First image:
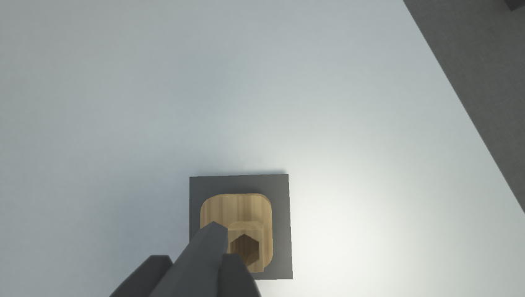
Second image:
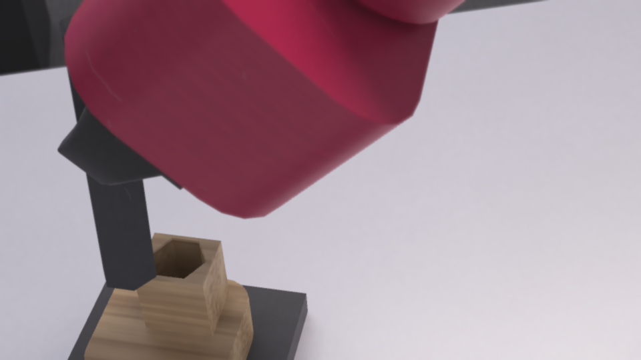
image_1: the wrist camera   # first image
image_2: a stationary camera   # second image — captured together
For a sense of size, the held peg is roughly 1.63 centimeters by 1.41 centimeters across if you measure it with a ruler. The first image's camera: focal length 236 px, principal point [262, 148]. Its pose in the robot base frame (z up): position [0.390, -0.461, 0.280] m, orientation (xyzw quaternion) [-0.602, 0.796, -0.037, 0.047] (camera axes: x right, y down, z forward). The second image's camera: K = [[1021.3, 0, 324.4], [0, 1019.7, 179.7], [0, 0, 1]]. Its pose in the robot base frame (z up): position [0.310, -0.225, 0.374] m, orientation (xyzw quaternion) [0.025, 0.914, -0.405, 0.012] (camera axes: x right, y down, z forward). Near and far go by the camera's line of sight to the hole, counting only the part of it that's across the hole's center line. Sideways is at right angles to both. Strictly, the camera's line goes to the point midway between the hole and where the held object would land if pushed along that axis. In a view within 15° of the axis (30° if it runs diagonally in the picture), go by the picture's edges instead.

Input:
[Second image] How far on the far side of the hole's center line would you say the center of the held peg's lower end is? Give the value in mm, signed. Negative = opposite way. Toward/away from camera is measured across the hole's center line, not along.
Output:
-8.7
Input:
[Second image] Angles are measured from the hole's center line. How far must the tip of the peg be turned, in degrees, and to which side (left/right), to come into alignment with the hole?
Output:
4 degrees, right
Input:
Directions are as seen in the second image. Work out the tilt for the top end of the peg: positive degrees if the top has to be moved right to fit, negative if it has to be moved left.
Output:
-4°
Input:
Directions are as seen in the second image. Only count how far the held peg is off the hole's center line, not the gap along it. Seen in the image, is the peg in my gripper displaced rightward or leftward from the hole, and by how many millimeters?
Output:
Leftward, 14.6 mm
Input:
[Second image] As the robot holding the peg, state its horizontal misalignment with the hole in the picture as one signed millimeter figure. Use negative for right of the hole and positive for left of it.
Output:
+14.6 mm
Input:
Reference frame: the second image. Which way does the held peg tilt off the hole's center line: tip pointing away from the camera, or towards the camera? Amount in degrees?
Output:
towards, 6°
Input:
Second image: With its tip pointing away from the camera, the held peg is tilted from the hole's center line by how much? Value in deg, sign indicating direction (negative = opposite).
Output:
-6
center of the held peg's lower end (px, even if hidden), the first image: [213, 237]
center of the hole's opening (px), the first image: [244, 251]
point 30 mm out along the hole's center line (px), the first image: [236, 275]
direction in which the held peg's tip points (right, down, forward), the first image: [-0.10, 0.12, 0.99]
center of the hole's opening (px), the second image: [177, 257]
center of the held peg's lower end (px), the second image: [130, 275]
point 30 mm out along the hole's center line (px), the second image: [162, 184]
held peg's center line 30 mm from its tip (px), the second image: [116, 191]
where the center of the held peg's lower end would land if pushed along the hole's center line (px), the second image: [133, 289]
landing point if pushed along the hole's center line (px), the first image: [216, 234]
